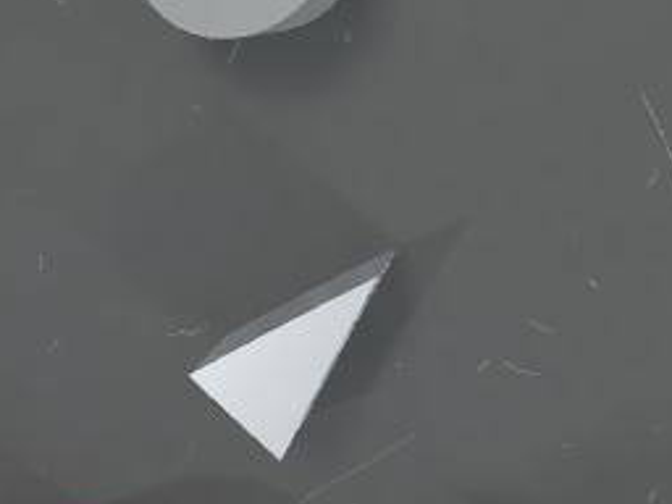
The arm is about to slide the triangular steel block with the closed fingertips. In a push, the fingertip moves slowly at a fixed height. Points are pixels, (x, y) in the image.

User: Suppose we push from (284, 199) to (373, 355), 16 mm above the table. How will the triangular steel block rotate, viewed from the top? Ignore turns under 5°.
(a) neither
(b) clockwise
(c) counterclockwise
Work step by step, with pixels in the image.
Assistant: In the image, it goes mostly down.
The center of mass is at (293, 353).
The push's line passes right of the center of mass.
Pushing down, right of the center of mass, turns it clockwise.
Answer: b
